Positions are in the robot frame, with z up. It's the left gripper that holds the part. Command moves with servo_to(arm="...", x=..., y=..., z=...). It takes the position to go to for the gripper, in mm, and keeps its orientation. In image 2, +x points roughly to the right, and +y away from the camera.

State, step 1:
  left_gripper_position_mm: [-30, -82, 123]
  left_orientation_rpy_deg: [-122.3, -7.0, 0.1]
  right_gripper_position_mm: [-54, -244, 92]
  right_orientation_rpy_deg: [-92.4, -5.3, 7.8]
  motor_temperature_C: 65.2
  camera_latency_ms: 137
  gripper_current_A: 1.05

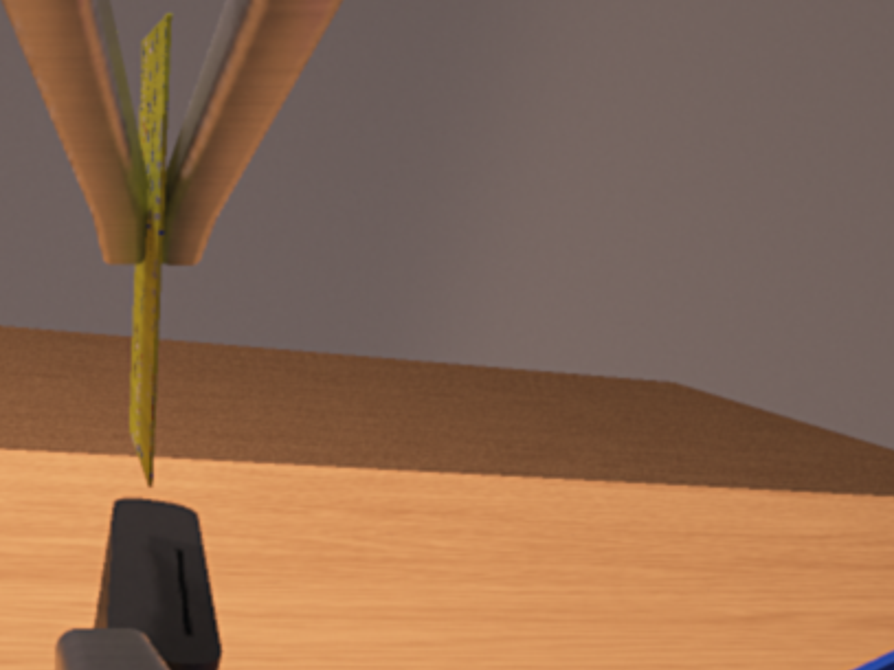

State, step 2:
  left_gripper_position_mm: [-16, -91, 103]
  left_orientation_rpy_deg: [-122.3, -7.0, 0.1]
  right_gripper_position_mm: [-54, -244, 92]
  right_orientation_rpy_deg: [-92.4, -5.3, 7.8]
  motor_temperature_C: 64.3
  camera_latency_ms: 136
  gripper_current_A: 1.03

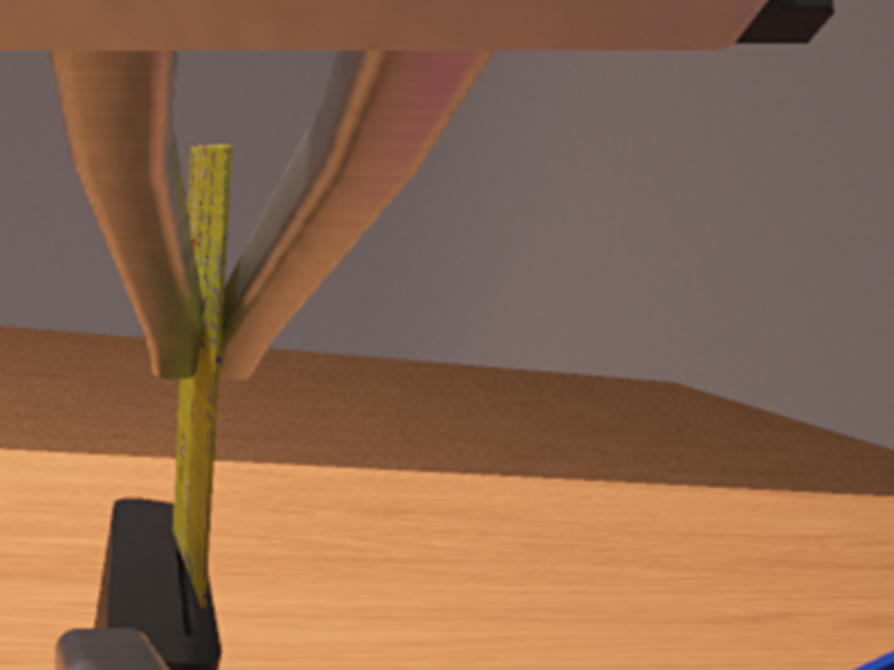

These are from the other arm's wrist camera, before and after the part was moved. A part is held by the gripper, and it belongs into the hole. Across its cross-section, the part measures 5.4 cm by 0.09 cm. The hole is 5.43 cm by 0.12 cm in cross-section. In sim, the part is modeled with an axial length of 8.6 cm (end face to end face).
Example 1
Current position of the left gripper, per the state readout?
[-16, -91, 103]
